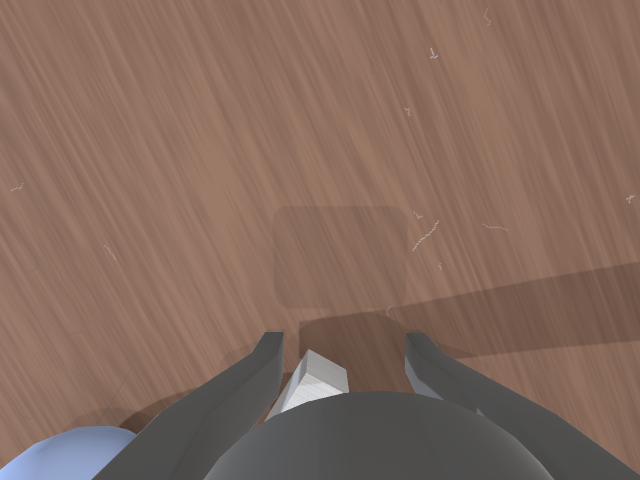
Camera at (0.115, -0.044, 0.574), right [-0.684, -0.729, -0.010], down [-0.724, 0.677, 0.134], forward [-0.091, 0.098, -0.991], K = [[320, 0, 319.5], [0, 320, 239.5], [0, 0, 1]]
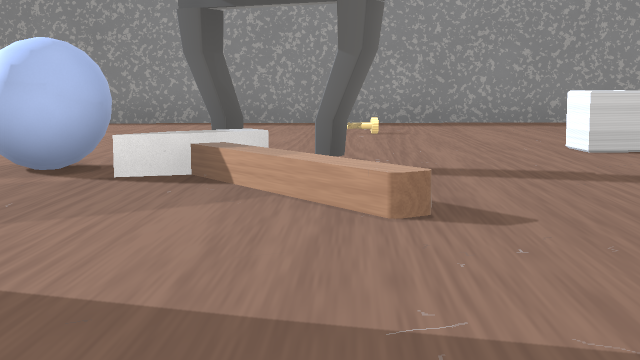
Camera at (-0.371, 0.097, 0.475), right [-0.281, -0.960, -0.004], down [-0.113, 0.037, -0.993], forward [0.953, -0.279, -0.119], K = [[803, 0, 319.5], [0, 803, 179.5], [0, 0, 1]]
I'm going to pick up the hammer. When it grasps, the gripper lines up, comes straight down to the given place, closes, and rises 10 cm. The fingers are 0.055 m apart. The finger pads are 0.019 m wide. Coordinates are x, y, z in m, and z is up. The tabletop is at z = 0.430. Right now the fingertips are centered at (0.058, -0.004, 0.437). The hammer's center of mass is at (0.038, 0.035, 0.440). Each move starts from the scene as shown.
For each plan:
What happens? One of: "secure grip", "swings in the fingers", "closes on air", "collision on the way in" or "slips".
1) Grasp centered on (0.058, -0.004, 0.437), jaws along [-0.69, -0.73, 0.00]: slips
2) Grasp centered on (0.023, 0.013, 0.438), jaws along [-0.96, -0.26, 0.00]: collision on the way in
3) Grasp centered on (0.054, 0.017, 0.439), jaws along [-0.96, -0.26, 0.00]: secure grip
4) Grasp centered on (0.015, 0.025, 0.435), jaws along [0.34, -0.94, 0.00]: secure grip
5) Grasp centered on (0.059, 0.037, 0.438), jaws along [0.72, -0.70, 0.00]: collision on the way in
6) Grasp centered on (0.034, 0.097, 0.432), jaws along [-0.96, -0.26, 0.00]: collision on the way in
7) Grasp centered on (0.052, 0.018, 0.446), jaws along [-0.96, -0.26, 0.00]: secure grip
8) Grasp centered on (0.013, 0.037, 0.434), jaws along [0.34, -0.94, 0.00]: secure grip
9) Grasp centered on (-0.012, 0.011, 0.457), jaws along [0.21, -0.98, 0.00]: closes on air
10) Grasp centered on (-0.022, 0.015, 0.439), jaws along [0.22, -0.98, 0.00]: secure grip
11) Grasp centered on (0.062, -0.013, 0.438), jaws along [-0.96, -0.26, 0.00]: closes on air
